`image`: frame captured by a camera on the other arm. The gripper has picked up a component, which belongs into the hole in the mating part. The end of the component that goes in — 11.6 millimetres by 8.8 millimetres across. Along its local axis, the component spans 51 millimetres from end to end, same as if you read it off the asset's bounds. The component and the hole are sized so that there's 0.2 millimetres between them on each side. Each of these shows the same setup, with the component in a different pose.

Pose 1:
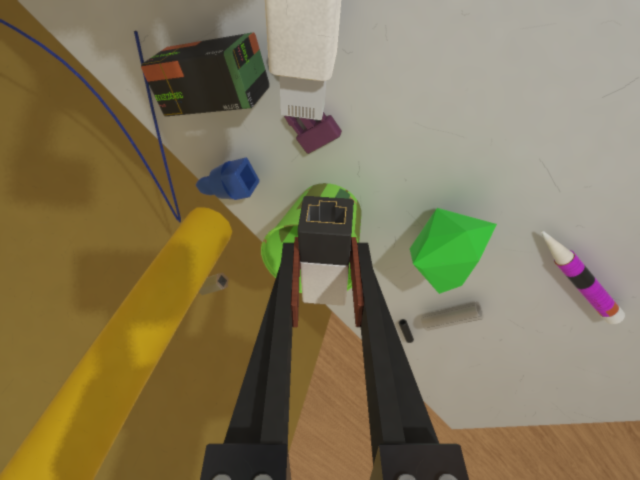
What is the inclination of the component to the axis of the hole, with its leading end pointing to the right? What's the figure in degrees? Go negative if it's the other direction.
-2.8
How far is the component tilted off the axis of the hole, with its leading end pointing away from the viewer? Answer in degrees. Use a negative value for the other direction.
5.6
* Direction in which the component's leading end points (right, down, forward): [-0.03, 0.54, 0.84]

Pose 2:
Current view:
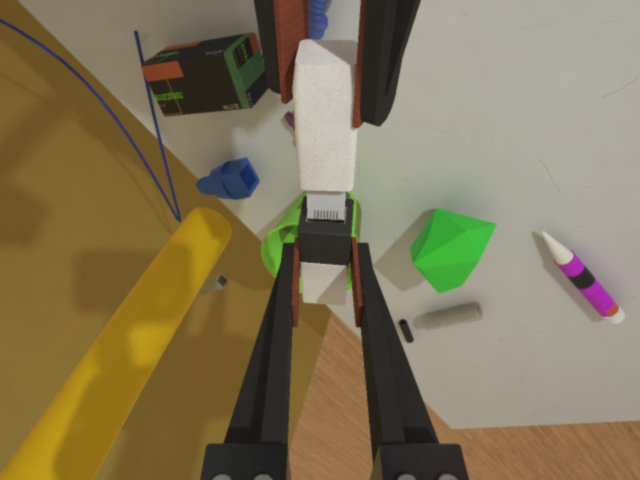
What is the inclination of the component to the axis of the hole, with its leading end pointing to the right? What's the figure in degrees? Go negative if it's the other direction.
0.2
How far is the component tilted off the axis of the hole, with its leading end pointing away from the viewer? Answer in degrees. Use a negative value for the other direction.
-2.4
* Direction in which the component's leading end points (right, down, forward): [0.02, 0.65, 0.76]
